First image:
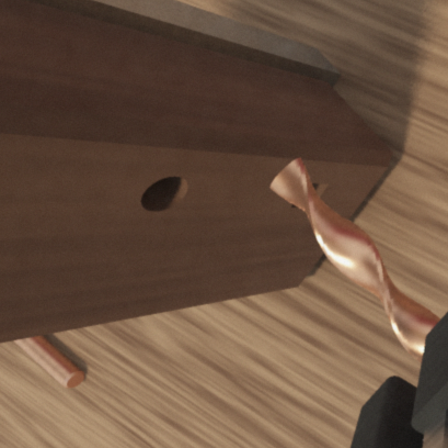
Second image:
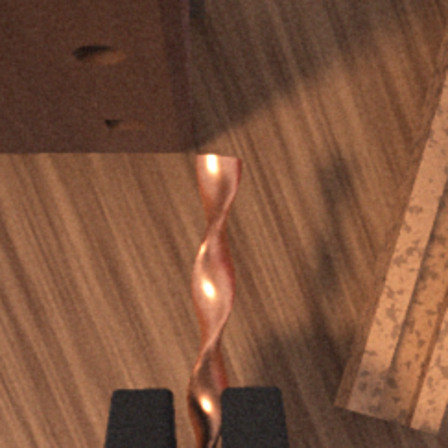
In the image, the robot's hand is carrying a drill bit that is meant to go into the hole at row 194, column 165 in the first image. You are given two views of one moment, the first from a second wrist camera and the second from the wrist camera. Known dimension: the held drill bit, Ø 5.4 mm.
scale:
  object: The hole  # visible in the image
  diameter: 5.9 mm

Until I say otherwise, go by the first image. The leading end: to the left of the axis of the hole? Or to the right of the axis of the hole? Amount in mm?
12.4 mm right
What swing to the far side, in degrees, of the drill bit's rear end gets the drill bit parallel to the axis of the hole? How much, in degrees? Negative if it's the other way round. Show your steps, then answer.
Leading end at (285, 173)
20 mm back along its center line: (394, 300)
If it were straight, that would be at (394, 295)
The difference has a component of 5.9 px to the far side
At about 2.54 px/mm, that's 5.9 / 2.54 = 2.3 mm
Its rear end leans asin(2.3 / 20) = 7° that way, so its leading end points to the near side
Final answer: -7
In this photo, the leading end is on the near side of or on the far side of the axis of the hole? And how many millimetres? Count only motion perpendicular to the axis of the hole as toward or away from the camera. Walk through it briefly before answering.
The first image: leading end at (285, 173), hole at (165, 194)
The second image: leading end at (219, 157), hole at (100, 55)
Let g be the gap along the axis, d the offset away from the first image's camera, and s the offset to the right in the first image
s ≈ 12.4 mm
In the first image it looks 5.0 mm out along the axis: 0.82 g + 0.56 d - 0.05 s = 5.0
In the second image it looks 13.1 mm across the axis (right is positive): -0.48 d + 0.88 s = 13.1
Solving: g = 10.0 mm, d = -4.6 mm
Final answer: 4.6 mm to the near side
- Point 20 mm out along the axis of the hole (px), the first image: (263, 311)
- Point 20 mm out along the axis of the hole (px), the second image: (108, 244)
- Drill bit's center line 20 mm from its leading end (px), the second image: (211, 333)
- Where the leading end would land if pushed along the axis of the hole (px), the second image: (217, 65)
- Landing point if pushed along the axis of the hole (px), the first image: (235, 116)
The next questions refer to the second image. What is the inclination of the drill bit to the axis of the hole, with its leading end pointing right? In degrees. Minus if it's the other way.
4
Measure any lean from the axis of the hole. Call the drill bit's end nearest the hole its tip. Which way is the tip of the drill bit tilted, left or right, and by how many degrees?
Right, 4 degrees
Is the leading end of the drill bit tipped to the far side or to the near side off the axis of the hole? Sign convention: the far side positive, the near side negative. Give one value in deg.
-5
